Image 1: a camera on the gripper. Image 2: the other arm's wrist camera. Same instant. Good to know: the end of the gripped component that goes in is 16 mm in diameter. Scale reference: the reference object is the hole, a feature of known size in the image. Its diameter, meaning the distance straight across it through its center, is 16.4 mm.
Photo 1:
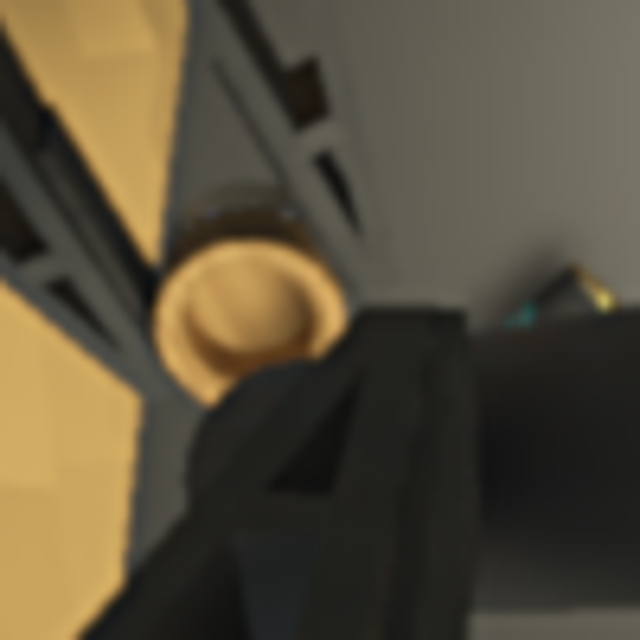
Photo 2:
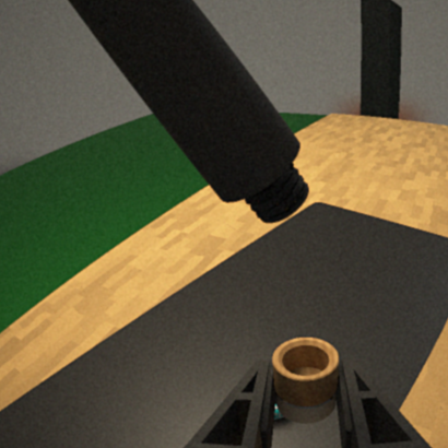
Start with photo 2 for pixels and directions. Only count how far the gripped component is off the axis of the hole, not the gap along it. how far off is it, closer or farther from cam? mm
closer, 4.6 mm

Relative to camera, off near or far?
Near

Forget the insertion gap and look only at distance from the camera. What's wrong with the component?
Too close to the camera.

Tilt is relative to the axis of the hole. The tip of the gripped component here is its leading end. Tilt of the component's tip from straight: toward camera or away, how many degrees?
Away, 16°

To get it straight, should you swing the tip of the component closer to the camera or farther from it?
closer

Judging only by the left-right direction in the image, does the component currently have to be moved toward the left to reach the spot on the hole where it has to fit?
No

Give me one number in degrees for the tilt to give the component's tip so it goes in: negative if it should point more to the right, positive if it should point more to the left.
+30°

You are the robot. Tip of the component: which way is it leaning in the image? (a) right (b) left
a

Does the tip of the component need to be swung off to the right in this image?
No.
